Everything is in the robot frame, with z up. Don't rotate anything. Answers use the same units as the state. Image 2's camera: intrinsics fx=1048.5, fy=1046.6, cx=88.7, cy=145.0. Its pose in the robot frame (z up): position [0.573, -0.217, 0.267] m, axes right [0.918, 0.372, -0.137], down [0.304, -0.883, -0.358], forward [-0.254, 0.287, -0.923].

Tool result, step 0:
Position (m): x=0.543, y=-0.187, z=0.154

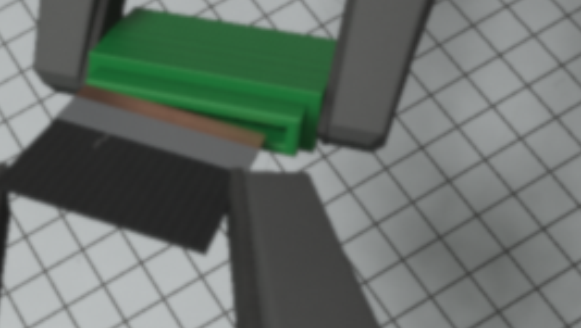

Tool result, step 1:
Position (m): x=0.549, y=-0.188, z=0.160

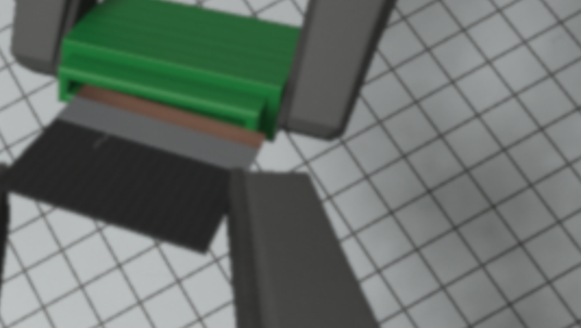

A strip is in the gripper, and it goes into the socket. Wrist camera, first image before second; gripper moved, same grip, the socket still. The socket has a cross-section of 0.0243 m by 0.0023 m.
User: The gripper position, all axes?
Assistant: x=0.549, y=-0.188, z=0.160
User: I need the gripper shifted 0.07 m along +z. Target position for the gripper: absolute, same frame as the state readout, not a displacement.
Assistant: x=0.549, y=-0.188, z=0.230
